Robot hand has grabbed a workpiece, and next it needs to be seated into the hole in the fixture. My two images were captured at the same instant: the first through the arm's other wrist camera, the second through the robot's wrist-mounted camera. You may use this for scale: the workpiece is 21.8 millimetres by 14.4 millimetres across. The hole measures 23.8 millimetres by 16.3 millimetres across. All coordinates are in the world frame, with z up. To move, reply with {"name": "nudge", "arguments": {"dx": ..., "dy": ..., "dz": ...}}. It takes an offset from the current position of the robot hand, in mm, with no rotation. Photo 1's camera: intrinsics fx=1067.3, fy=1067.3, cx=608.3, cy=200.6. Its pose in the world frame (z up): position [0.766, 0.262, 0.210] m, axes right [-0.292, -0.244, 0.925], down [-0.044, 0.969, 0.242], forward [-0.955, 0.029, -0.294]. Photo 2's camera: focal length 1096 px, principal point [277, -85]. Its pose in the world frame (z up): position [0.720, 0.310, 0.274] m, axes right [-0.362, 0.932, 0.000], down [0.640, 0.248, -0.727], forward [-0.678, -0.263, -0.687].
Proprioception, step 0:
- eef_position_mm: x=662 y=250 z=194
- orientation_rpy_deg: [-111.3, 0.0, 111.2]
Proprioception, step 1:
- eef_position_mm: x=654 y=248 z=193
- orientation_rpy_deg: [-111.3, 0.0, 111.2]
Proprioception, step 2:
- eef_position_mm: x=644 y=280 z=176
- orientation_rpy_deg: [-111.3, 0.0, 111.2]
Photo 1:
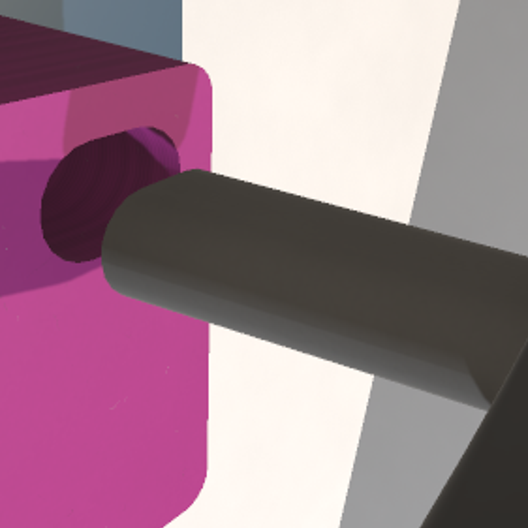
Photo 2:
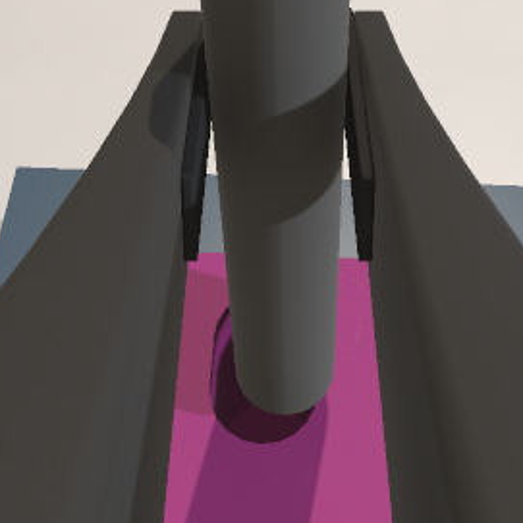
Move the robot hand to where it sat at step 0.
{"name": "nudge", "arguments": {"dx": 18, "dy": -30, "dz": 18}}
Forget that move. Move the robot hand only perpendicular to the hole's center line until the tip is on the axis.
{"name": "nudge", "arguments": {"dx": 1, "dy": -3, "dz": 0}}
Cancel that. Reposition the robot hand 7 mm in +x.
{"name": "nudge", "arguments": {"dx": 7, "dy": 0, "dz": 0}}
